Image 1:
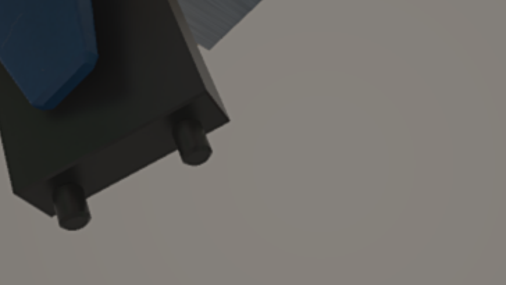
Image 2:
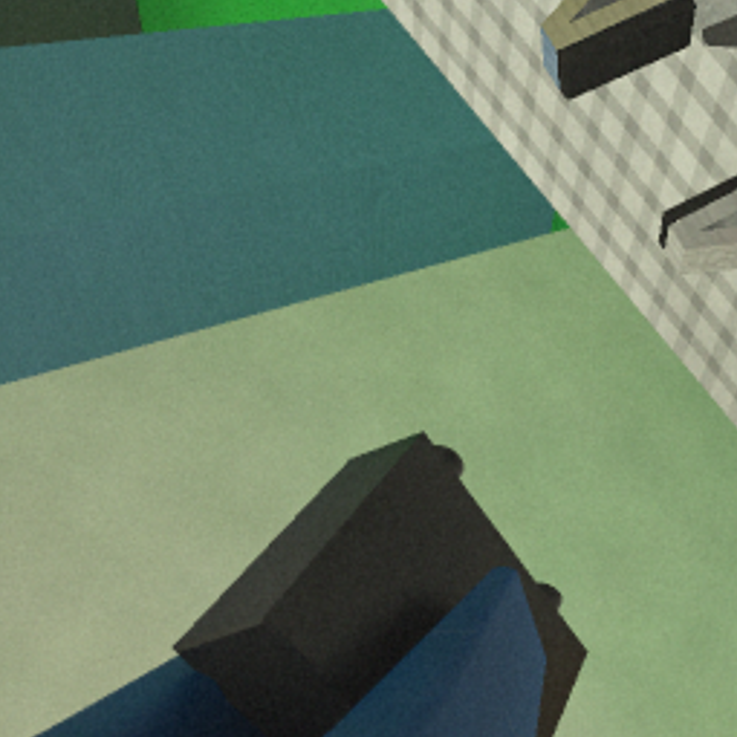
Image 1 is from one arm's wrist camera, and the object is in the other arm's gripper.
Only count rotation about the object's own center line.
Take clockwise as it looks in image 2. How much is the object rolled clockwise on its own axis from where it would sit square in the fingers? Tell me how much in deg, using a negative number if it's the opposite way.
-19.5

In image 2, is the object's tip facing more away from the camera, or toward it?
away

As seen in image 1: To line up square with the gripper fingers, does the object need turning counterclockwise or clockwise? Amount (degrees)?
counterclockwise, 19.5 degrees

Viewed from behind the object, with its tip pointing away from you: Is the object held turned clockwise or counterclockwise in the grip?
counterclockwise
